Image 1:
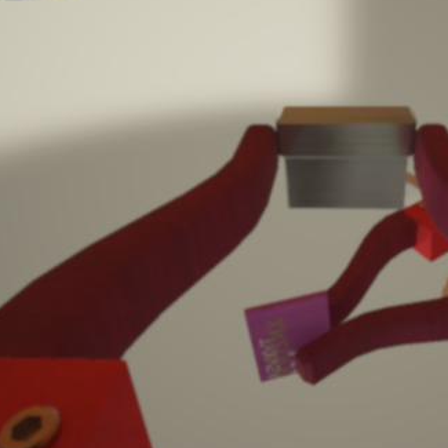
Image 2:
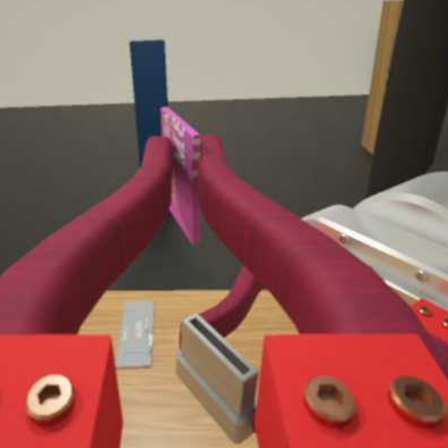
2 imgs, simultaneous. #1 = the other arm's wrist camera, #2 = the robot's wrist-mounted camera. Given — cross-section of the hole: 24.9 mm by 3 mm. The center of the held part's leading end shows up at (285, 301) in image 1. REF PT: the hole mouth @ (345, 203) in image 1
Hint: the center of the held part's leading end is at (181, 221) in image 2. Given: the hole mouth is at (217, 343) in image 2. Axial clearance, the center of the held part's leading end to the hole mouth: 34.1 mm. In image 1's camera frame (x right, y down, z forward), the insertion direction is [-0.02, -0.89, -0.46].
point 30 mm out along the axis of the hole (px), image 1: (345, 296)
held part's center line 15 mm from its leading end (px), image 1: (291, 335)
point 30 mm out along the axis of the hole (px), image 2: (224, 258)
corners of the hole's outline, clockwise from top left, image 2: (188, 320), (195, 317), (251, 369), (243, 374)
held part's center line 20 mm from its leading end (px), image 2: (179, 161)
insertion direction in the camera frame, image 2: [-0.02, 0.93, 0.36]
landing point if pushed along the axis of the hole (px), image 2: (178, 313)
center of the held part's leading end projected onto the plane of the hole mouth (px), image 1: (278, 198)
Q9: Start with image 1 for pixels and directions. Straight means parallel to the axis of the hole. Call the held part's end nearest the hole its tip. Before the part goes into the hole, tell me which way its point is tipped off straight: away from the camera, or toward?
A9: Toward
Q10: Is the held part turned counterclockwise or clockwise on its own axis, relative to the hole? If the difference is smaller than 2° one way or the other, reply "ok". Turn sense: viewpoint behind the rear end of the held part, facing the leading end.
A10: clockwise
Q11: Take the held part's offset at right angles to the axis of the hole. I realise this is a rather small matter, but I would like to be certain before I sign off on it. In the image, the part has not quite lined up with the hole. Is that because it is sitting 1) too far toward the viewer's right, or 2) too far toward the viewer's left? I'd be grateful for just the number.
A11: 2
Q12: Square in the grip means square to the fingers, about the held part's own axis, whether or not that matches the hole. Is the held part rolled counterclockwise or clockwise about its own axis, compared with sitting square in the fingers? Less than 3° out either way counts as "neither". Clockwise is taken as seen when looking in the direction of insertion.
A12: counterclockwise
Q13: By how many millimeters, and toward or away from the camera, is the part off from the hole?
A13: 3.7 mm away from the camera.
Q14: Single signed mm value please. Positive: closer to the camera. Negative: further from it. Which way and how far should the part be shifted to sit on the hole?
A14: 3.7
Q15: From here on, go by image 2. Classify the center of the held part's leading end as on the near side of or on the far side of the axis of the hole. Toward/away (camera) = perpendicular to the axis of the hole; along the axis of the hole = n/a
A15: far side
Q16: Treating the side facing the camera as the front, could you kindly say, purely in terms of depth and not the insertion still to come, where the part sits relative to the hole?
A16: Behind it
